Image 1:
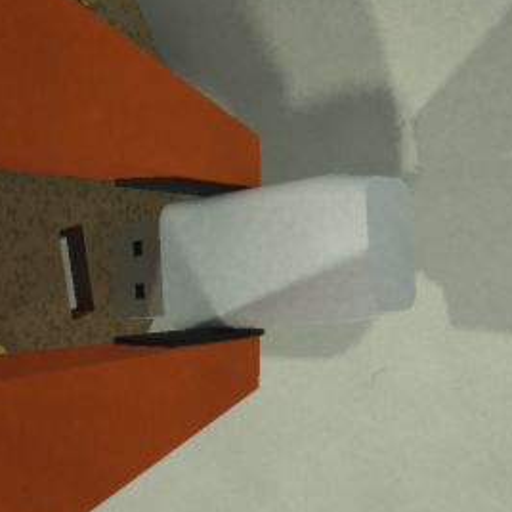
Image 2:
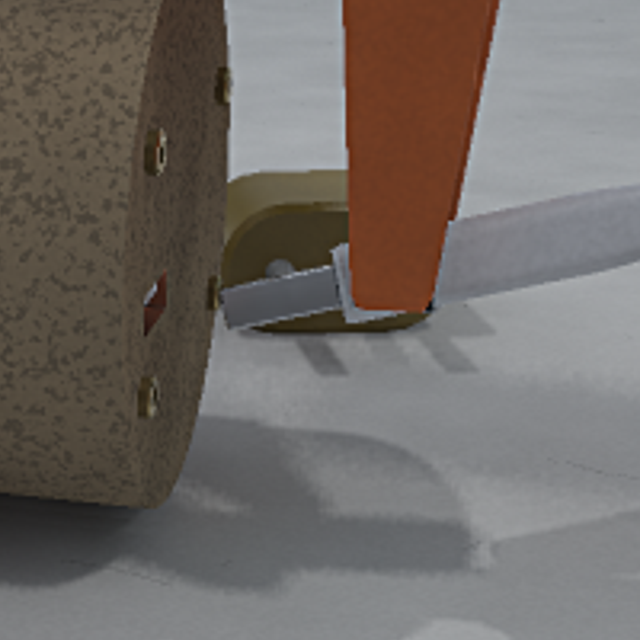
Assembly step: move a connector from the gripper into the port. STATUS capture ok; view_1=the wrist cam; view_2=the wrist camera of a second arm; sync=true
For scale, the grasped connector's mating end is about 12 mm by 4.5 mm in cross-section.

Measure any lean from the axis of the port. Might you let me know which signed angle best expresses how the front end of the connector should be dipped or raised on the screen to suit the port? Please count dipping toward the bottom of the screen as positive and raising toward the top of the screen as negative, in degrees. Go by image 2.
-16°

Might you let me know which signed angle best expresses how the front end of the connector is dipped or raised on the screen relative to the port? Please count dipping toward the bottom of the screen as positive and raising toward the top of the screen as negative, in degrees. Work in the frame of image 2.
+16°

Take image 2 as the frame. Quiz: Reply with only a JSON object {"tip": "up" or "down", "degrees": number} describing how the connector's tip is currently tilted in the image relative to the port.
{"tip": "down", "degrees": 16}

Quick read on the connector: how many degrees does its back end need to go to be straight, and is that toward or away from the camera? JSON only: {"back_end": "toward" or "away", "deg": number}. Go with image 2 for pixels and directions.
{"back_end": "toward", "deg": 4}

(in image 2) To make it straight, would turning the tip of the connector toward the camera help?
No
